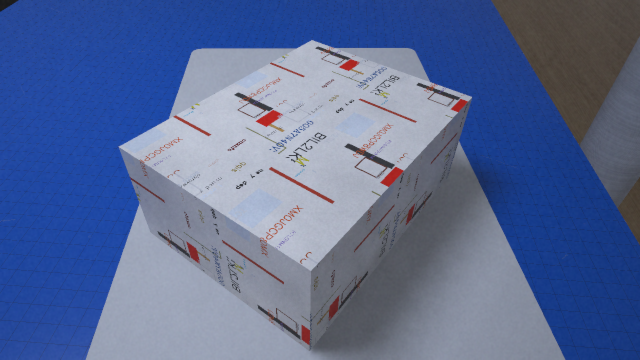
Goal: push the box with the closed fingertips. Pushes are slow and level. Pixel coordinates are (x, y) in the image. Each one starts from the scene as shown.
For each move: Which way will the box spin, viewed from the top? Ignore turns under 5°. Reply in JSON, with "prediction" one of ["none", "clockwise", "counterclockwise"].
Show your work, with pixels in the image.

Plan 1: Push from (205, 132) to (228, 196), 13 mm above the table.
Center of mass: (310, 164)
Looking along the push, its line passes 47 mm right of the center of mass.
Pushing on the right turns it counterclockwise.
Answer: {"prediction": "counterclockwise"}

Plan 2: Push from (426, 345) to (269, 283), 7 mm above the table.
Center of mass: (310, 164)
Looking along the push, its line passes 66 mm left of the center of mass.
Pushing on the left turns it clockwise.
Answer: {"prediction": "clockwise"}

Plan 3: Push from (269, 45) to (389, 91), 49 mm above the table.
Center of mass: (310, 164)
Looking along the push, its line passes 72 mm left of the center of mass.
Pushing on the left turns it clockwise.
Answer: {"prediction": "clockwise"}

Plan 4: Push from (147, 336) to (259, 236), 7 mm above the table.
Center of mass: (310, 164)
Looking along the push, its line passes 2 mm left of the center of mass.
That leaves almost no lever to turn it.
Answer: {"prediction": "none"}

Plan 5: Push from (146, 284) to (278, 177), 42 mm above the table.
Center of mass: (310, 164)
The line of the push goes through the center of mass.
That leaves almost no lever to turn it.
Answer: {"prediction": "none"}

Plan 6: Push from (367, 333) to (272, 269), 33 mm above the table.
Center of mass: (310, 164)
Looking along the push, its line passes 68 mm left of the center of mass.
Pushing on the left turns it clockwise.
Answer: {"prediction": "clockwise"}
